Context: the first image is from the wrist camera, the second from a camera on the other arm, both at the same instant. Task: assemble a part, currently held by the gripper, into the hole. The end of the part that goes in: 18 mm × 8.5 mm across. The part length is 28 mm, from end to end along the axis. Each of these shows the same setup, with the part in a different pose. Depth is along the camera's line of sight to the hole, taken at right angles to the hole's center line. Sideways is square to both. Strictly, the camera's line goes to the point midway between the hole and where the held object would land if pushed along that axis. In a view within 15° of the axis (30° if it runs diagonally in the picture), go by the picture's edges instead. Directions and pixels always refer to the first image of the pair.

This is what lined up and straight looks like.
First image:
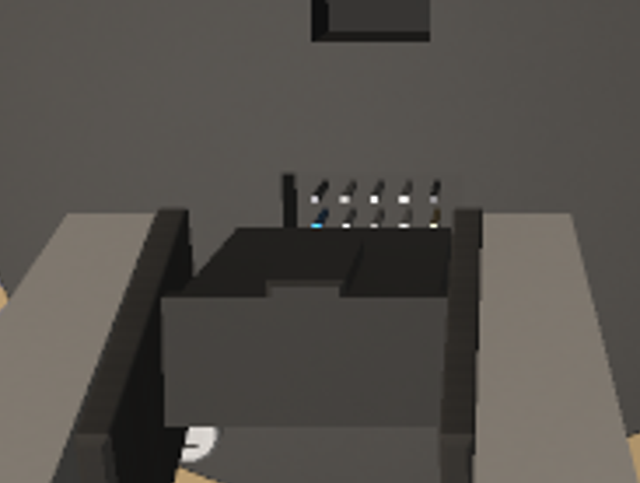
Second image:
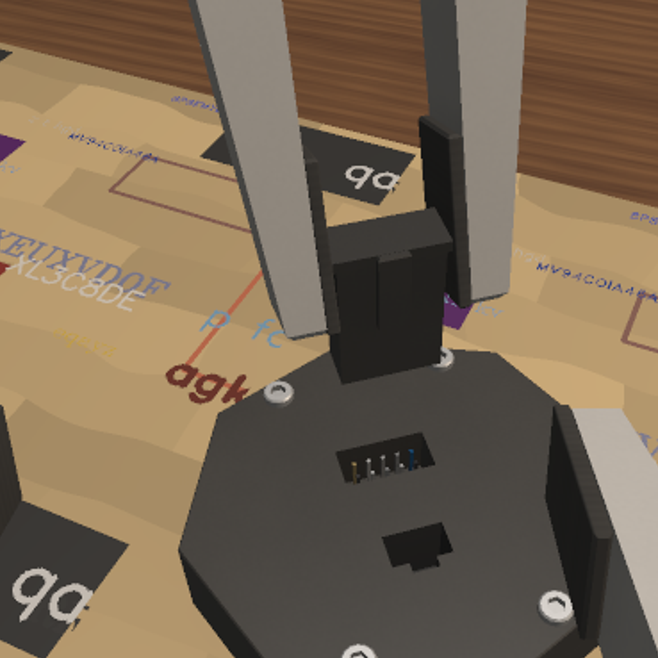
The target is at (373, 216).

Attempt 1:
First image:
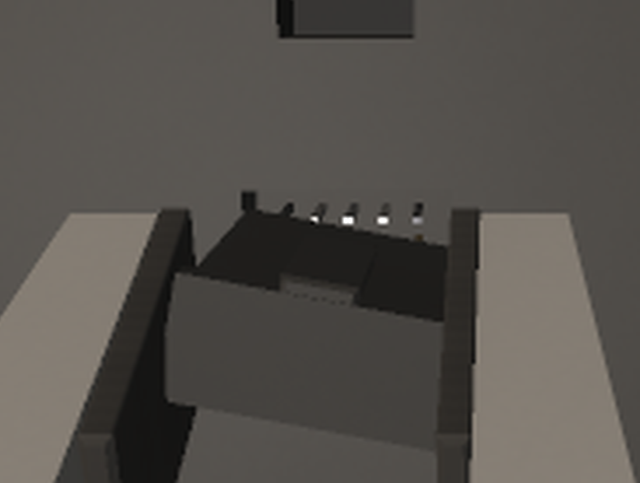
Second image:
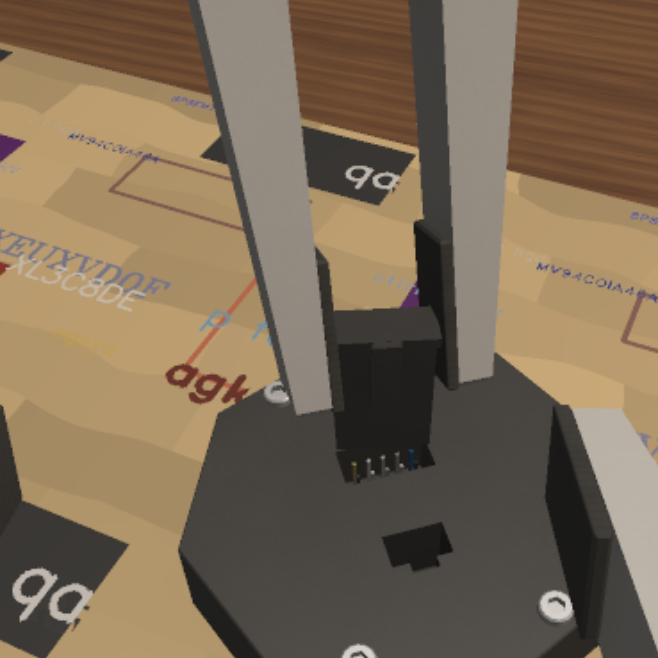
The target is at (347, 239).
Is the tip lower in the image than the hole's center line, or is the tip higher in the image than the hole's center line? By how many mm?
Lower, 2.3 mm

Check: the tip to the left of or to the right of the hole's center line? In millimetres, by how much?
Right, 0.1 mm

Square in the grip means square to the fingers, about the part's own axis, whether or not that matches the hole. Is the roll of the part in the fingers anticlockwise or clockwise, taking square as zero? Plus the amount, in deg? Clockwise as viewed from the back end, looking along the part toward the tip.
Clockwise, 11°

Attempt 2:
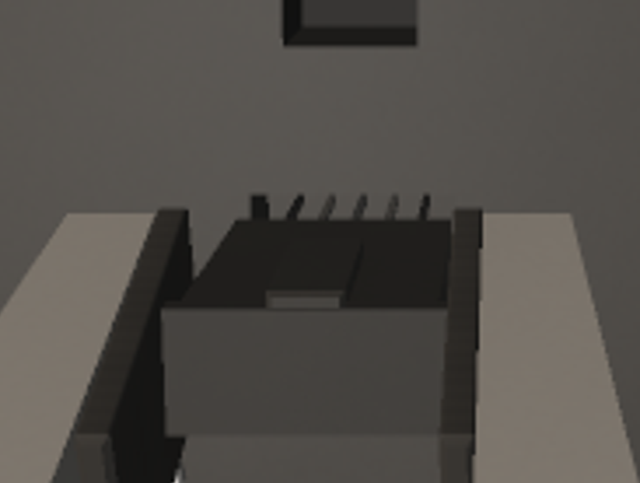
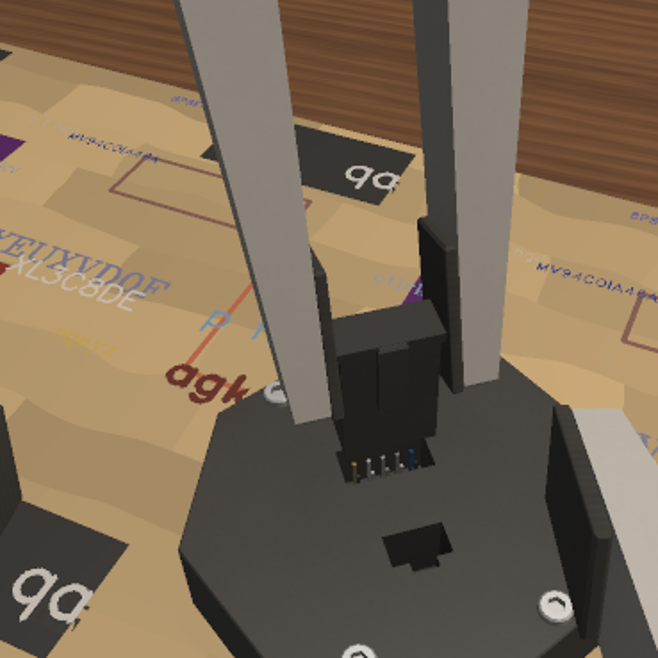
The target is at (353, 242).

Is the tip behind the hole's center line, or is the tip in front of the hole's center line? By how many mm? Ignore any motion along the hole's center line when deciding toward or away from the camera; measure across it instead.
In front, 0.1 mm

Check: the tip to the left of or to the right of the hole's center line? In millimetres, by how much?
Right, 0.1 mm

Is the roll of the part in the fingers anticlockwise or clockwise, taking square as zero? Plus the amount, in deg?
0°

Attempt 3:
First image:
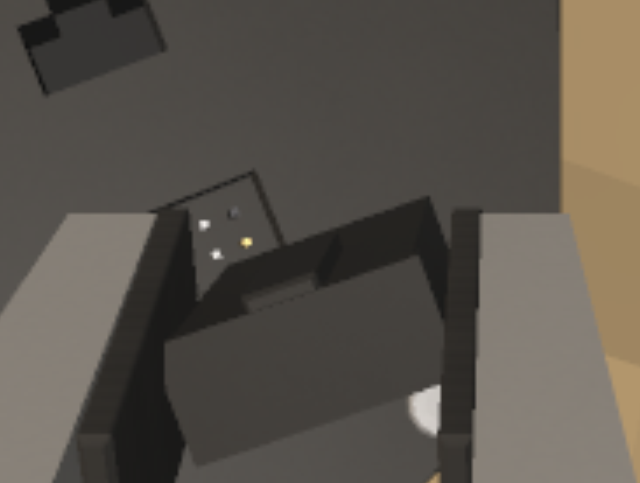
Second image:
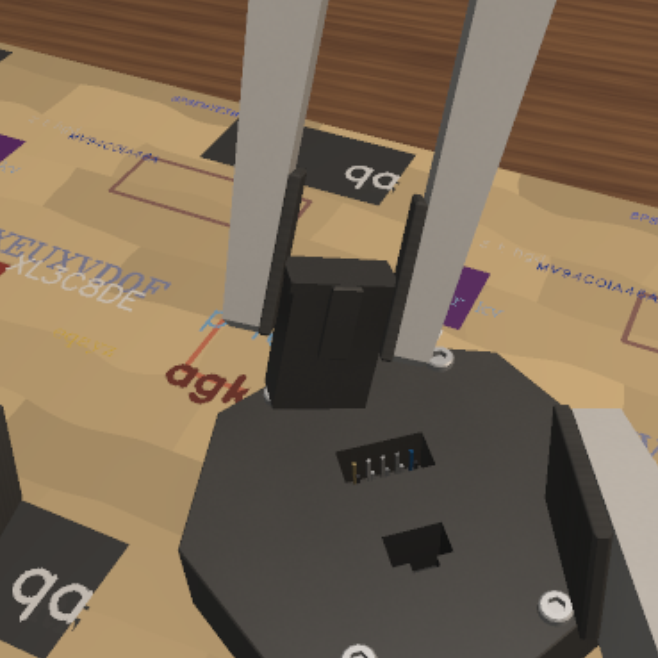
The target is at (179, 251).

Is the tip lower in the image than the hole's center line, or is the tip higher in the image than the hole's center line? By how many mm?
Lower, 2.3 mm

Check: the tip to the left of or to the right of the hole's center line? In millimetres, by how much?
Right, 13.7 mm

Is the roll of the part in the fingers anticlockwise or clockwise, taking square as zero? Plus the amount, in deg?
Anticlockwise, 19°
